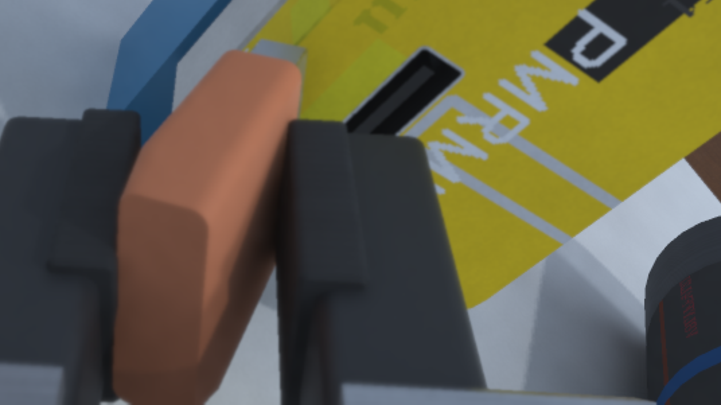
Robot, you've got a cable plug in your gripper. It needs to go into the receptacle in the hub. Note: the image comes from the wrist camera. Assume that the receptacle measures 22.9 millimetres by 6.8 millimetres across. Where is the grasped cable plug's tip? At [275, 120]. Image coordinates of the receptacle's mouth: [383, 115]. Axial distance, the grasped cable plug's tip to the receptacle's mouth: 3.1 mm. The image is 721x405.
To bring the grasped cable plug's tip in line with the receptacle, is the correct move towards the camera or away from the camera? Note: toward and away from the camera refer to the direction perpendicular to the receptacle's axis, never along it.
away

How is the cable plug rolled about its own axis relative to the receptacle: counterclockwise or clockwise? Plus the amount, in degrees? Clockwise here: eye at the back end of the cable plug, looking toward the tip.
33° counterclockwise

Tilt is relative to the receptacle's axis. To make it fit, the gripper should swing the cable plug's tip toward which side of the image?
Left

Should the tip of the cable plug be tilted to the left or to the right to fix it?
The tip should be tilted to the left.

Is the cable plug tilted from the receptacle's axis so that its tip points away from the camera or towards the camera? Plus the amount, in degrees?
15° away

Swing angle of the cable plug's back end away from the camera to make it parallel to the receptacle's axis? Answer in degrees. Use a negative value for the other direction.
15

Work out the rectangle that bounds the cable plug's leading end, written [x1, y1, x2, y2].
[245, 37, 308, 198]

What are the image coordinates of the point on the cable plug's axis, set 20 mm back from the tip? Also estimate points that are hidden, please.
[227, 199]

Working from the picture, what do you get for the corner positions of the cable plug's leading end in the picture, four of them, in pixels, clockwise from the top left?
[260, 37], [308, 47], [290, 198], [245, 187]

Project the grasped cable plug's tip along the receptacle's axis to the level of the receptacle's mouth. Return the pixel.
[274, 105]

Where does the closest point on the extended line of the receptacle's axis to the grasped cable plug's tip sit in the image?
[387, 130]
